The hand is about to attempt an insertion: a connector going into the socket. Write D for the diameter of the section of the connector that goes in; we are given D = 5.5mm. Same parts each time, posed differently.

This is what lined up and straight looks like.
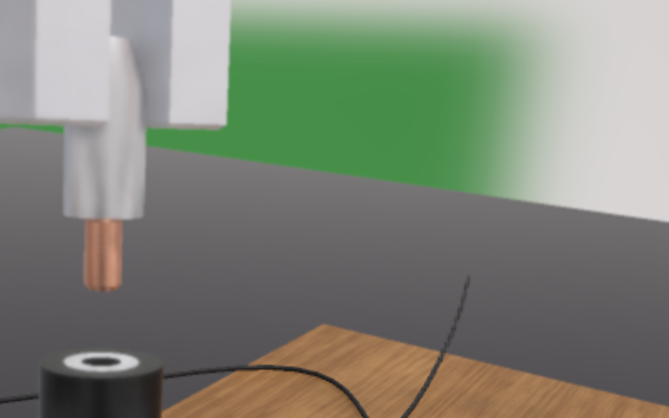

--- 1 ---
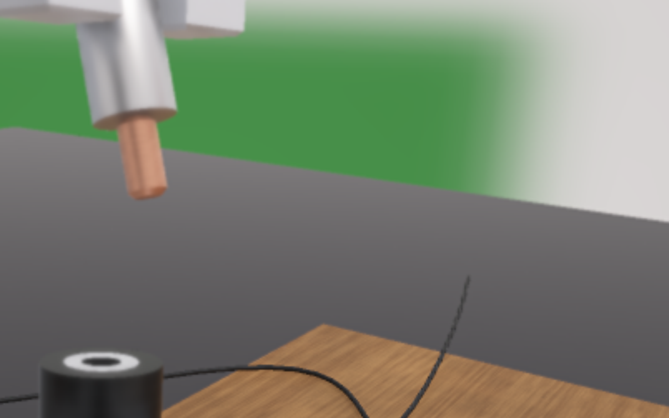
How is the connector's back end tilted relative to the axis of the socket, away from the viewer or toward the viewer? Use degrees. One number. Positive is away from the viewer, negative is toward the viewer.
+12
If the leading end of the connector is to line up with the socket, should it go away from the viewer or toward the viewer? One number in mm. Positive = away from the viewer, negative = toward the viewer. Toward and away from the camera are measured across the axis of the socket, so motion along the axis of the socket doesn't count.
+7.7
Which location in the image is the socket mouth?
[101, 361]
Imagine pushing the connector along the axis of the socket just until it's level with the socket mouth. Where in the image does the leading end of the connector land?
[144, 375]
